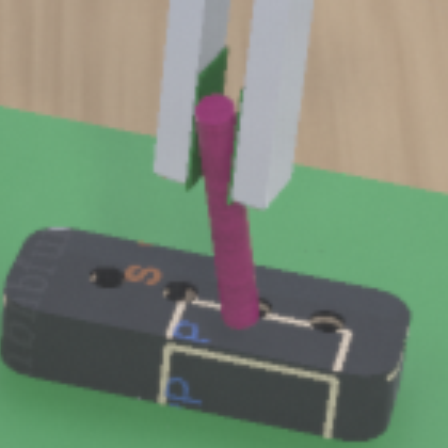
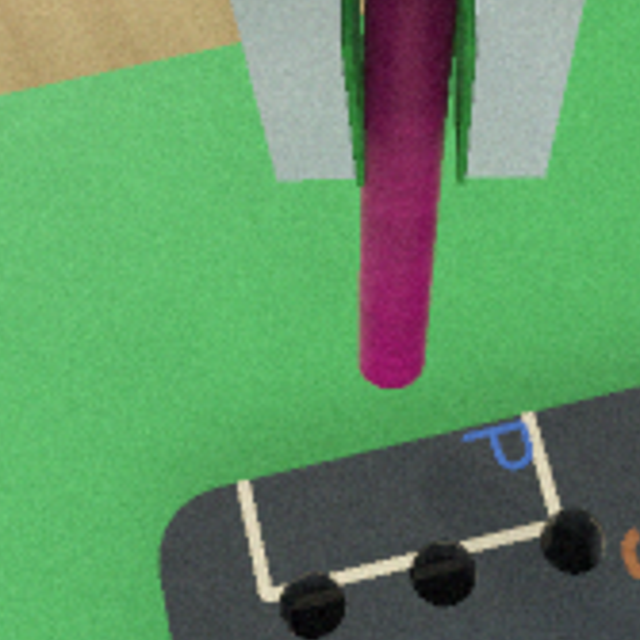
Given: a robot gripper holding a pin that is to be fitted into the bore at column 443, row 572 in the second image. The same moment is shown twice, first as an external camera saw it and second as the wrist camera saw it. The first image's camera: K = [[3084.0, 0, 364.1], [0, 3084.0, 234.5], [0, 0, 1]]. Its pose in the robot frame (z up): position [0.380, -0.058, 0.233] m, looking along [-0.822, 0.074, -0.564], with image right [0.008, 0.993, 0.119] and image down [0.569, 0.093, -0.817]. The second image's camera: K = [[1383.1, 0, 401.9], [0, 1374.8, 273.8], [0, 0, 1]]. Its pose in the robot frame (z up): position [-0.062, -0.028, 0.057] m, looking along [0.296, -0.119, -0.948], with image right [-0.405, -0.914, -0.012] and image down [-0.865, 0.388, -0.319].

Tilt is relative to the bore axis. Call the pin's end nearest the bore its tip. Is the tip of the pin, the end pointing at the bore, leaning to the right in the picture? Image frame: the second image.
No
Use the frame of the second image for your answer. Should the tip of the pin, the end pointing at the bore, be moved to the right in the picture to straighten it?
Yes
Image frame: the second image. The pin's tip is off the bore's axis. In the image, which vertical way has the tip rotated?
Down
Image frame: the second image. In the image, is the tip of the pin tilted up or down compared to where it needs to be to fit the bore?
down
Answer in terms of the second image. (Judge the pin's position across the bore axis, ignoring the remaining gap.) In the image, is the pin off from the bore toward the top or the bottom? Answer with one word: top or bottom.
top
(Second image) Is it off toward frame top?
Yes
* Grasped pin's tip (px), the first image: [240, 314]
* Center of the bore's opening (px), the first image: [253, 306]
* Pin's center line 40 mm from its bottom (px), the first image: [220, 152]
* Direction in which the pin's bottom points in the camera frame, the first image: [0.05, 0.65, 0.76]
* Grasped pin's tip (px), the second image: [391, 360]
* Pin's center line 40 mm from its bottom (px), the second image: [408, 51]
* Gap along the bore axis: 11.7 mm
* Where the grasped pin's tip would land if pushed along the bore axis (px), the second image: [393, 390]
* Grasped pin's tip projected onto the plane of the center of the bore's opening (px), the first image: [234, 370]
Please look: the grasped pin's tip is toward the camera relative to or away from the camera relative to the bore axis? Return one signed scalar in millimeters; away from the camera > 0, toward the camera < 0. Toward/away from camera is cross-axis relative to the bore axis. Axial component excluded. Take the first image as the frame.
-18.6
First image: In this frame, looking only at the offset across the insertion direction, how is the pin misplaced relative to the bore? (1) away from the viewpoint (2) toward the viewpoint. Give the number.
2
